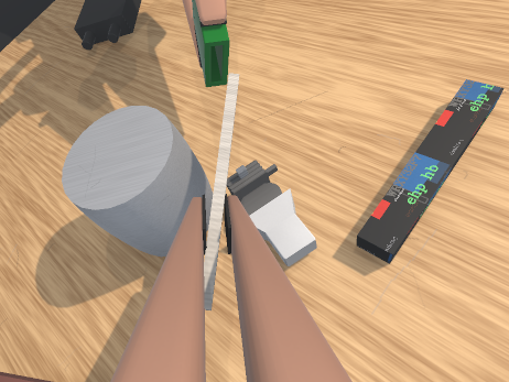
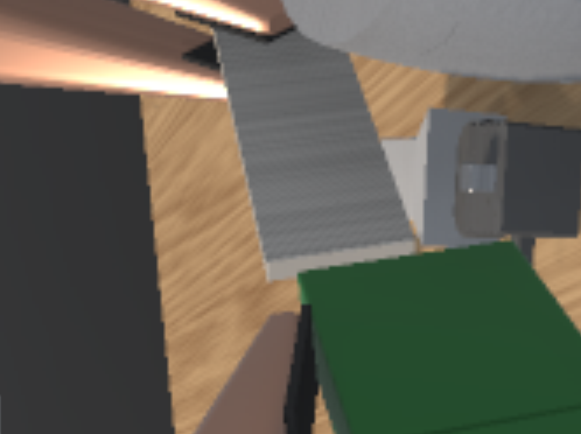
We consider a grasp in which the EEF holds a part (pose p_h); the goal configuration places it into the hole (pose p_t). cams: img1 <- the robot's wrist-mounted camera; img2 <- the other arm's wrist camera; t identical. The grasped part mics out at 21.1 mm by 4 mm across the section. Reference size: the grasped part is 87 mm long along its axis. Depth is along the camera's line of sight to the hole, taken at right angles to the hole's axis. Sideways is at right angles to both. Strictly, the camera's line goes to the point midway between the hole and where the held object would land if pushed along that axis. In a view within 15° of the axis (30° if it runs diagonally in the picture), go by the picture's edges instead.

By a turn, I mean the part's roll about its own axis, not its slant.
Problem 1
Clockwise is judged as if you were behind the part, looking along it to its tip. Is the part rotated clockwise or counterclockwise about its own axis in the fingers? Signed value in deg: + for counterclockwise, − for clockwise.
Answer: 0
